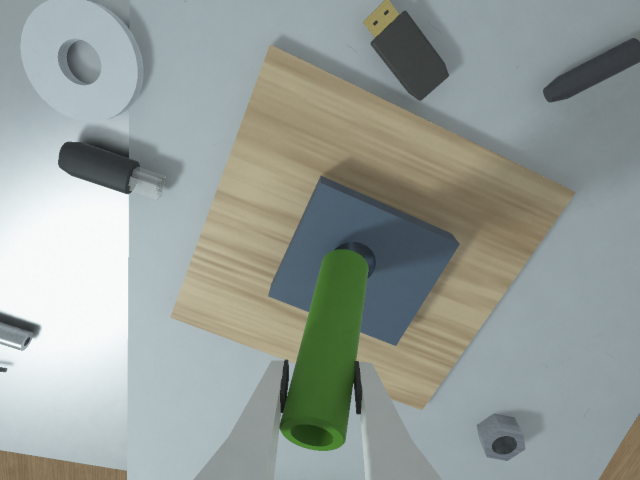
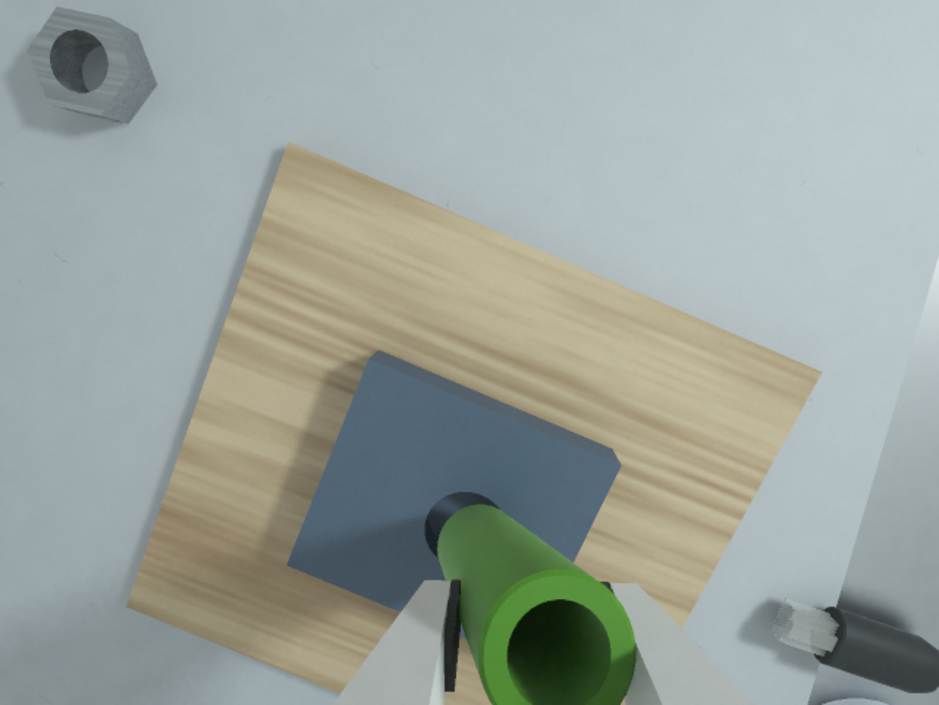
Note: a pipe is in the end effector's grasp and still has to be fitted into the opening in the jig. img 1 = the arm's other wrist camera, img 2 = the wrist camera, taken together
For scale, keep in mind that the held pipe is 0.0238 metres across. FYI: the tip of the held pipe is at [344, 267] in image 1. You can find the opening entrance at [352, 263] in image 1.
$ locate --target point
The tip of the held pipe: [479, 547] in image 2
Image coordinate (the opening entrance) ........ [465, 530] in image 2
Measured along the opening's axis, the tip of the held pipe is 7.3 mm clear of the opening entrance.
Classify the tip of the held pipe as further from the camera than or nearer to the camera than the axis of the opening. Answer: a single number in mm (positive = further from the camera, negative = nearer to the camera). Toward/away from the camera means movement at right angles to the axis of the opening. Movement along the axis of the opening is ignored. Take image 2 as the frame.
1.0

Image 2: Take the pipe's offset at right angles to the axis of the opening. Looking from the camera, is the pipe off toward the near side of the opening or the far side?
Far side

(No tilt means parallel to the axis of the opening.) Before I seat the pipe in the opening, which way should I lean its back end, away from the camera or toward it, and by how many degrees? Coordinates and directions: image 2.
Away from the camera, by 18.3 degrees.

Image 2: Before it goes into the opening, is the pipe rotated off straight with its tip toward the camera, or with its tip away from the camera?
It's rotated with its tip away from the camera.

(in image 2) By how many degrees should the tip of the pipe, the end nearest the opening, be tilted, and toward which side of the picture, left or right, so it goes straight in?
7.8° to the right
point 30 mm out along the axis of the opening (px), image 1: [356, 291]
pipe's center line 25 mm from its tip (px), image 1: [337, 304]
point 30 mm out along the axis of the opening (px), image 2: [459, 586]
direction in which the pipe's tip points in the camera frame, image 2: [-0.12, 0.13, 0.98]
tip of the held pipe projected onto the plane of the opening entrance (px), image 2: [480, 535]
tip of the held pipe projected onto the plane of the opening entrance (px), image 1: [344, 260]

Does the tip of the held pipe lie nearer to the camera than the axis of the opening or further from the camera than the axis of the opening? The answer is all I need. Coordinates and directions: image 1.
nearer
